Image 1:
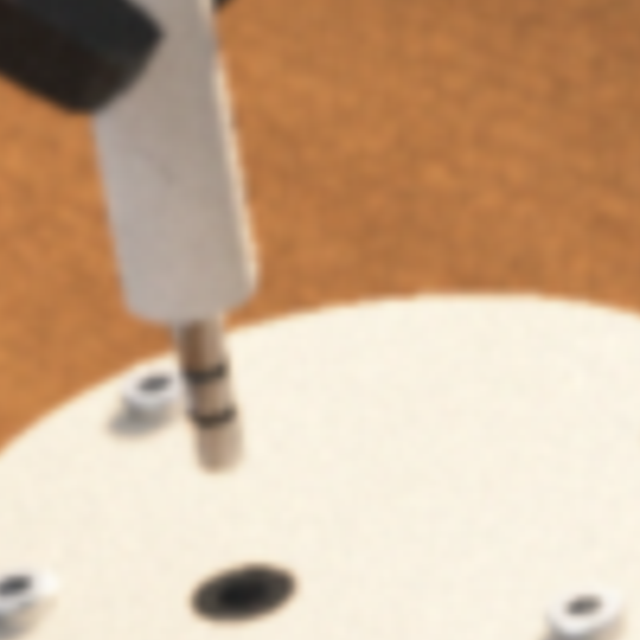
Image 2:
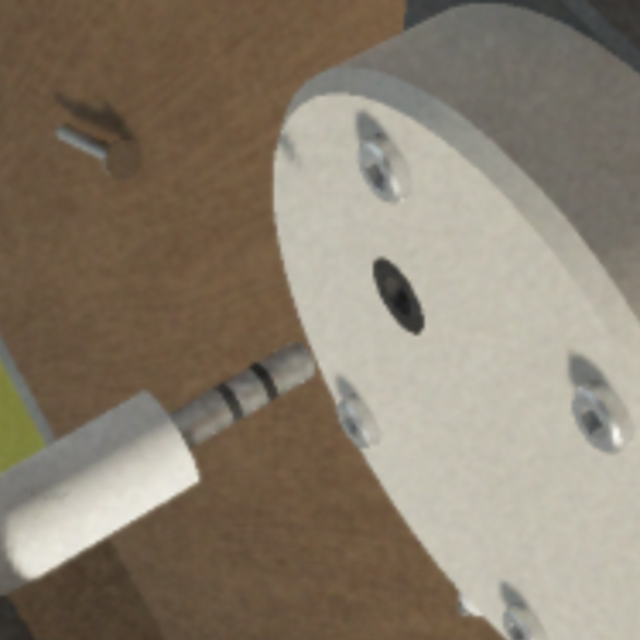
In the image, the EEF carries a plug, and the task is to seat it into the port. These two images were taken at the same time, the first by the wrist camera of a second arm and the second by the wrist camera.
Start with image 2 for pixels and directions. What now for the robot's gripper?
Shift the plug 1 mm toward the top of the picture. Then slide it straight in.
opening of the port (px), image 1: x=244, y=593
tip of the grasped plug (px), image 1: x=222, y=465
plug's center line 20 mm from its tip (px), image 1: x=177, y=211
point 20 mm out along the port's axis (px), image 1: x=191, y=346
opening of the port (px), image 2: x=398, y=296
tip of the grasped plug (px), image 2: x=307, y=355
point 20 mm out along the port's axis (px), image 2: x=207, y=405
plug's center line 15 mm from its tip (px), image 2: x=159, y=442
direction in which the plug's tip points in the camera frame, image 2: [0.83, -0.48, 0.29]
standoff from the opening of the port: 10 mm
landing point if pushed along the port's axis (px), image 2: x=402, y=301
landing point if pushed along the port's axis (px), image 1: x=248, y=589

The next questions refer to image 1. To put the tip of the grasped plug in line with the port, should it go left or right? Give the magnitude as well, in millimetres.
0 mm

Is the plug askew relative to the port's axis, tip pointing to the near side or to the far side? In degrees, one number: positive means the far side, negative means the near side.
1

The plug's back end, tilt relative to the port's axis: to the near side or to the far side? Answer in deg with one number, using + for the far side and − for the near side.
-1
